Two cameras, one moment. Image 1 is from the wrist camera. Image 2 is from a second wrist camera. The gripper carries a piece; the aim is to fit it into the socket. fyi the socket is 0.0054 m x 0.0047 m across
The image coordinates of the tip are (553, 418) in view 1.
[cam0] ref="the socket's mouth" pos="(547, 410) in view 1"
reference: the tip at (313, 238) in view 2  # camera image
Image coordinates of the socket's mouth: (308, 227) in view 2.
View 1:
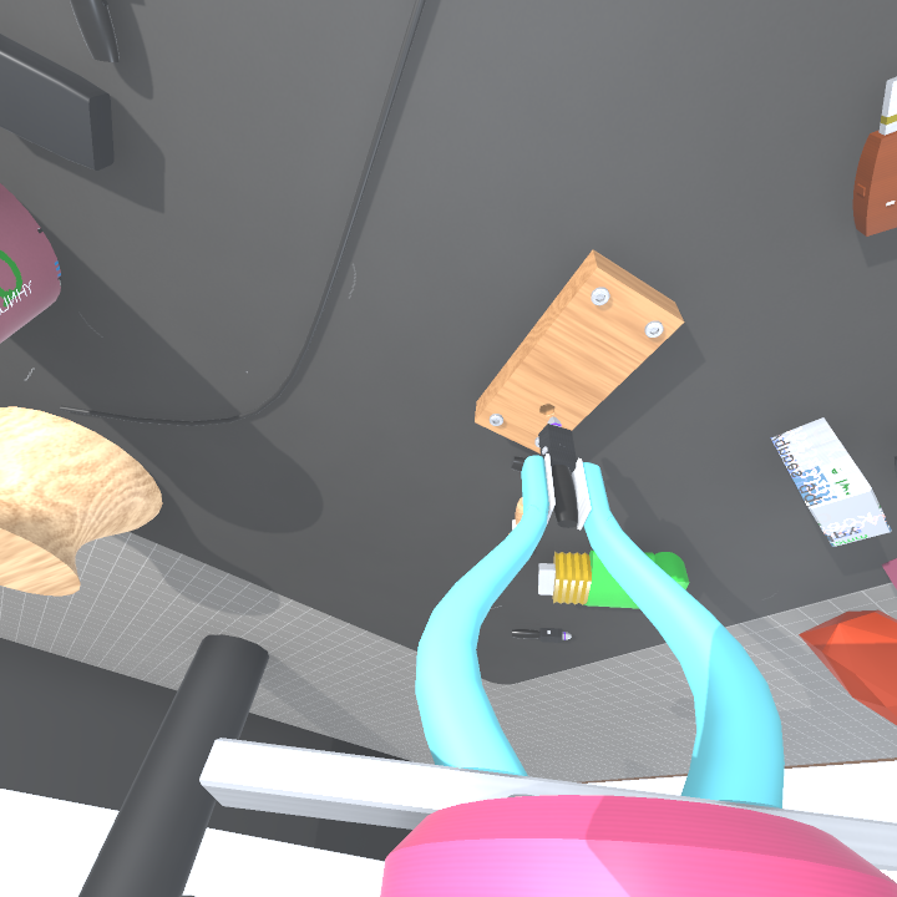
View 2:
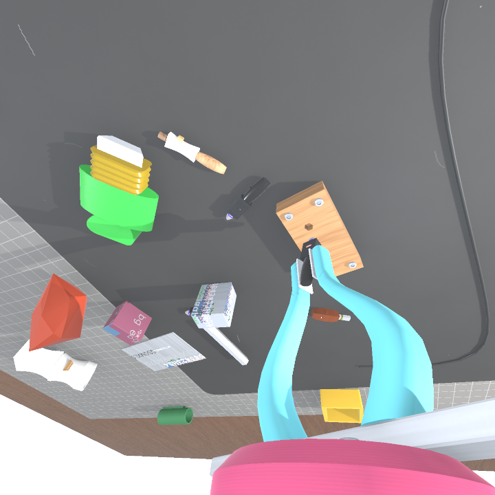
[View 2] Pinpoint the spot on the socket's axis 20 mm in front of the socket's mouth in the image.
(311, 247)
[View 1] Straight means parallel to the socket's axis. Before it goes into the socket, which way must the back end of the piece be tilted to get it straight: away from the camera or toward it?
The back end must be tilted 9° toward the camera.
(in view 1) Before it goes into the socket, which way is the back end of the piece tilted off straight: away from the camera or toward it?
The back end is tilted 9° away from the camera.
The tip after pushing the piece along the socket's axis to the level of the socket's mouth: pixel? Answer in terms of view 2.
(312, 230)
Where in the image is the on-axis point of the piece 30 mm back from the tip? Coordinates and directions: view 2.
(307, 273)
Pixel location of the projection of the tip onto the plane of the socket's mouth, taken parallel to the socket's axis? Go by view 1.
(552, 402)
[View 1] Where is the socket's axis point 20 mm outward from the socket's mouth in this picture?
(549, 453)
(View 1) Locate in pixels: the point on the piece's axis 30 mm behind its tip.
(564, 502)
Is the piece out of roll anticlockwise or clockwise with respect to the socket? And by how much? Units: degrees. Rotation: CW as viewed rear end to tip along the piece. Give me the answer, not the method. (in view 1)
anticlockwise, 6°
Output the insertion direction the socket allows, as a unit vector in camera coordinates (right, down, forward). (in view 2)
[0.12, -0.62, 0.78]
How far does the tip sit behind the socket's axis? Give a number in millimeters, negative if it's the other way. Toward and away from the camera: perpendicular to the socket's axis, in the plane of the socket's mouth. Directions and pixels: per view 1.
-3.0
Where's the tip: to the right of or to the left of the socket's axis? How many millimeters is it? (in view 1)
right, 1.6 mm
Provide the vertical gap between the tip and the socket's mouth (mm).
8.0 mm
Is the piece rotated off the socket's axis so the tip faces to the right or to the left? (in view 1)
left
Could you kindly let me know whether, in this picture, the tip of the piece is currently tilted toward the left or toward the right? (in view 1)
The tip is tilted toward the left.
